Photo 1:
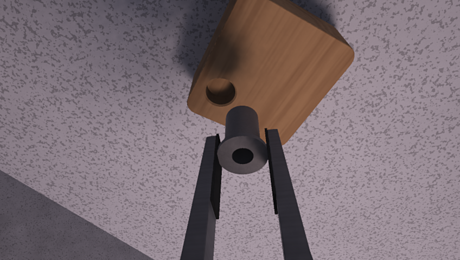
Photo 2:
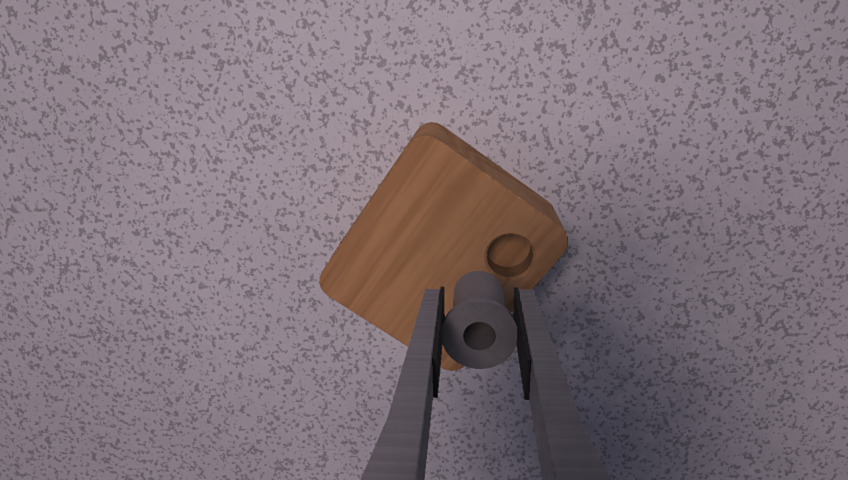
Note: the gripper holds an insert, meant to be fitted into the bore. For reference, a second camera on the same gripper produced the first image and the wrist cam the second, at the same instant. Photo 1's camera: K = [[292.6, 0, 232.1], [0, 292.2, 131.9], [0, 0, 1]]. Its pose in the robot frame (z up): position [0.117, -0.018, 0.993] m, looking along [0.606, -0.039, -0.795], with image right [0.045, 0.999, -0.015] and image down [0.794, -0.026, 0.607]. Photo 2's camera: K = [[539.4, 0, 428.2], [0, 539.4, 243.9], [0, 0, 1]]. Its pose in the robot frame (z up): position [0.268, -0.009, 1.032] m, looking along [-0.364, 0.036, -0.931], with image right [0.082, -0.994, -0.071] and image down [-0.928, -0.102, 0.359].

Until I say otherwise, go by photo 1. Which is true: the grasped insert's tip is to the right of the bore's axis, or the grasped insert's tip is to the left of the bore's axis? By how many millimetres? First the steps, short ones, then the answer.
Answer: Tip at [241, 119], bore at [220, 92]
Gap along the axis ≈ 28.4 mm
Pushed straight in, it lands at [241, 89]
Its miss has a component of 20.9 px right
Scale that way ≈ 1.84 px/mm
Offset = 20.9 / 1.84 = 11.4 mm
Answer: right, 11.4 mm

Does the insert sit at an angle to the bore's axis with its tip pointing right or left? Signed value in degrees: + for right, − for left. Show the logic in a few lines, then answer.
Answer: Tip at [241, 119]
20 mm back along its center line: [242, 147]
If it were straight, that would be at [242, 147]
The difference has a component of 0.1 px right
At about 2.43 px/mm, that's 0.1 / 2.43 = 0.0 mm
Its rear end leans asin(0.0 / 20) = 0° that way
Answer: 0

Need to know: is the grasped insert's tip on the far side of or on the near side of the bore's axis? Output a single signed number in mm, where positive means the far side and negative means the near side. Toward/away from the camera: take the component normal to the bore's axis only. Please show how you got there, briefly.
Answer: Photo 1: tip at [241, 119], bore at [220, 92]
Photo 2: tip at [478, 293], bore at [509, 257]
Let g be the gap along the axis, d the offset away from photo 1's camera, and s the offset to the right in photo 1
s ≈ 11.4 mm
In photo 1 it looks 11.2 mm out along the axis: 0.5 g + 0.87 d - 0.06 s = 11.2
In photo 2 it looks 9.2 mm out along the axis: 0.39 g - 0.86 d - 0.35 s = 9.2
Solving: g = 28.2 mm, d = -2.5 mm
Answer: -2.5

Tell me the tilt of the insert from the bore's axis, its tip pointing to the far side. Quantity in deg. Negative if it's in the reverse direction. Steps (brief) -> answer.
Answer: If it were straight, the insert would be seen about 35° from end-on
It's seen about 35° from end-on
Its rear end leans 35 - 35 = 0°
Answer: 0
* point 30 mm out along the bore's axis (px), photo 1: [217, 124]
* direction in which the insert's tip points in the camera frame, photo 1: [0.01, -0.61, 0.80]
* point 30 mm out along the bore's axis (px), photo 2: [516, 294]
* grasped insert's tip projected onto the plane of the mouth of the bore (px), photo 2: [477, 257]
